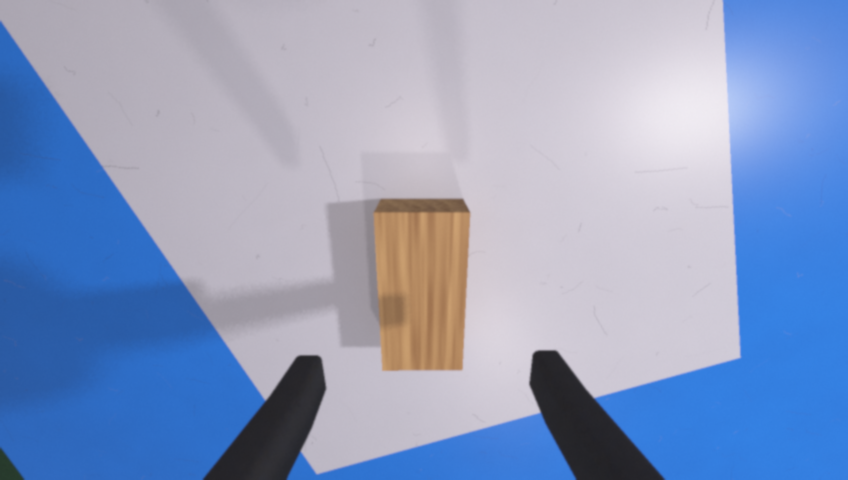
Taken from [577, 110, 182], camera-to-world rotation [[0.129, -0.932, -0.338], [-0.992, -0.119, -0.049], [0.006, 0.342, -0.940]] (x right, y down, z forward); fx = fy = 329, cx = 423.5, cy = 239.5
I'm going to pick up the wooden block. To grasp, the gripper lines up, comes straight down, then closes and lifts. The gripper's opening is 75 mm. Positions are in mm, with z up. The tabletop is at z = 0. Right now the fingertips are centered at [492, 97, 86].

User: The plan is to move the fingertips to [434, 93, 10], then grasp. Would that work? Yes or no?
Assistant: No
